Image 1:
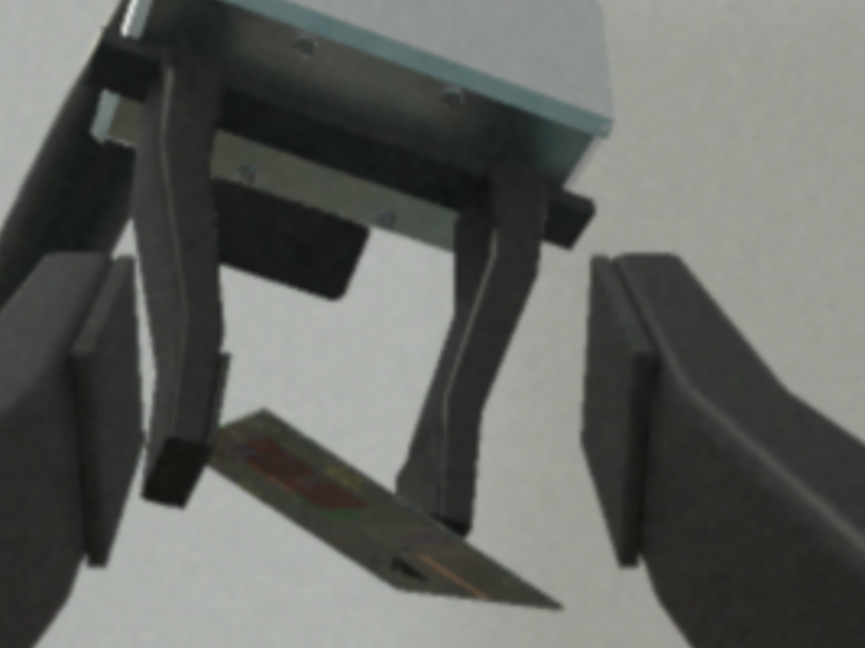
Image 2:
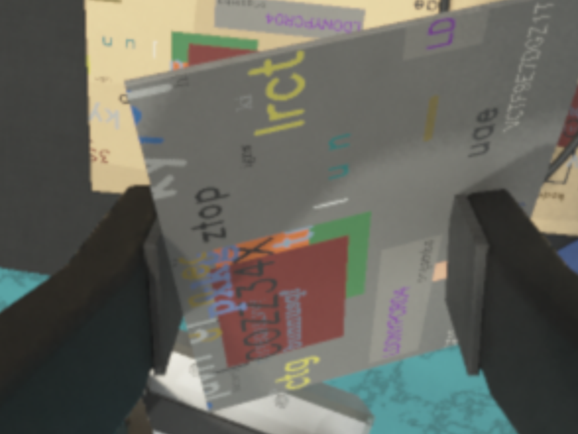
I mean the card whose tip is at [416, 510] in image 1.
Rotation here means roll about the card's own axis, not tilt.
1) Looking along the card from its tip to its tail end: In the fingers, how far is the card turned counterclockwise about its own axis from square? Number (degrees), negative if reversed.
-16.5
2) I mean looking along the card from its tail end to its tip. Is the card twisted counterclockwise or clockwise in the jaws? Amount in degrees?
16.5° counterclockwise
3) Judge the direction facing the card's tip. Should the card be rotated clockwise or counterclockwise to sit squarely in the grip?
counterclockwise
